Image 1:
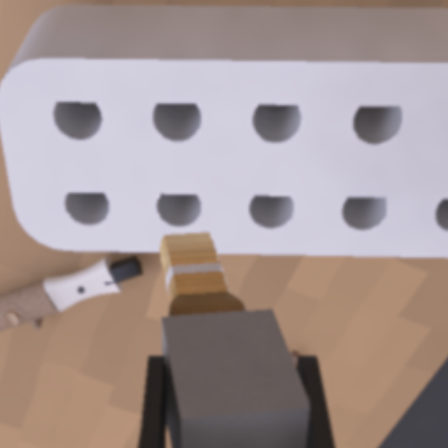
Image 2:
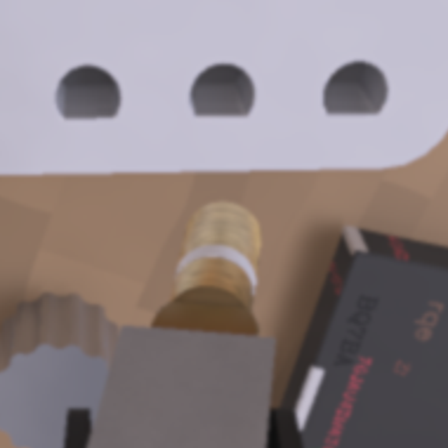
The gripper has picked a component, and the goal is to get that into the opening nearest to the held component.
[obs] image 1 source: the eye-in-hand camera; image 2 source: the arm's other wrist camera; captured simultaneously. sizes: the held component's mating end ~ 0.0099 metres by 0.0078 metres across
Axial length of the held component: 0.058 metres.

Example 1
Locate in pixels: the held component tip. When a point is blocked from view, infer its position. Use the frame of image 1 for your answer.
(186, 246)
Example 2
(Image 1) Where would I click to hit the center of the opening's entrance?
(177, 118)
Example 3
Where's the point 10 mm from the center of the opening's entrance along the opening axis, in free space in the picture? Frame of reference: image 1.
(174, 137)
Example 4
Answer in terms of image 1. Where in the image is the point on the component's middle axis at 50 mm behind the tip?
(233, 419)
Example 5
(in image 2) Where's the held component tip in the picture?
(223, 234)
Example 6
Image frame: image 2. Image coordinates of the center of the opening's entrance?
(222, 96)
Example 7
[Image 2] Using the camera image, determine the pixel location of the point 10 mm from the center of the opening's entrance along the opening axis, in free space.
(227, 116)
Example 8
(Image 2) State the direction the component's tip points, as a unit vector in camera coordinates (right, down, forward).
[0.14, -0.66, 0.74]
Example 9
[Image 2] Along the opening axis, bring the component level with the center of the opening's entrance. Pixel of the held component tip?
(192, 97)
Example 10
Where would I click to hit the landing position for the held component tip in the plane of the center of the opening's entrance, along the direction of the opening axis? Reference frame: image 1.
(199, 118)
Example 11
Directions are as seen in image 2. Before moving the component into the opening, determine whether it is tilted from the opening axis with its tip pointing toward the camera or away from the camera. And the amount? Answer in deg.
toward, 0.8 degrees
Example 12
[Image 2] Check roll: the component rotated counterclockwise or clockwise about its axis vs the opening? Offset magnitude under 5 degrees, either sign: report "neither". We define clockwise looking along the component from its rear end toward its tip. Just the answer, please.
neither
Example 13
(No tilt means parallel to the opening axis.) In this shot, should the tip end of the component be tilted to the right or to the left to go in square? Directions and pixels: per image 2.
It should be tilted to the left.
